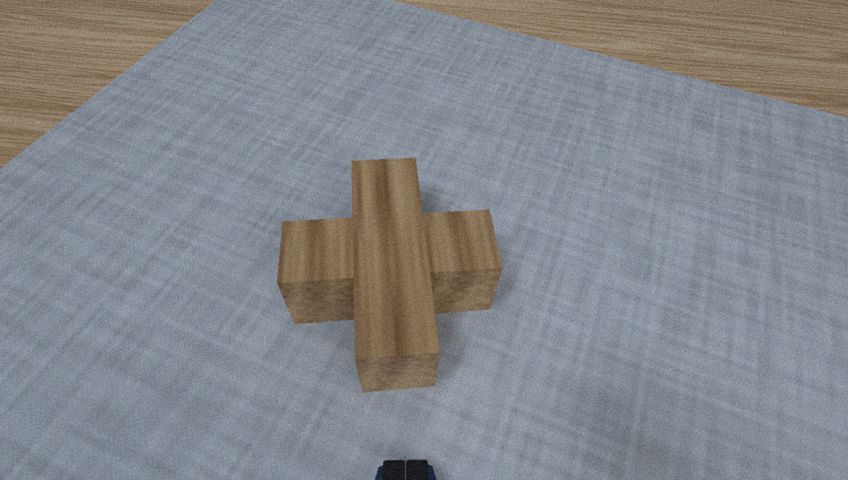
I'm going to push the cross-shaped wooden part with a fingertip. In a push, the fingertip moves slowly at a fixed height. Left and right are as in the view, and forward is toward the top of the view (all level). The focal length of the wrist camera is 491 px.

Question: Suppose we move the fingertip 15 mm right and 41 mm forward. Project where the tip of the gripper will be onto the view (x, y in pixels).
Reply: (453, 337)

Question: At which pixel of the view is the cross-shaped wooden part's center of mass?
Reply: (390, 267)

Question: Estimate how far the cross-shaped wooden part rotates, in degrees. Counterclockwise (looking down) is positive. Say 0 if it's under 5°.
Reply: 15
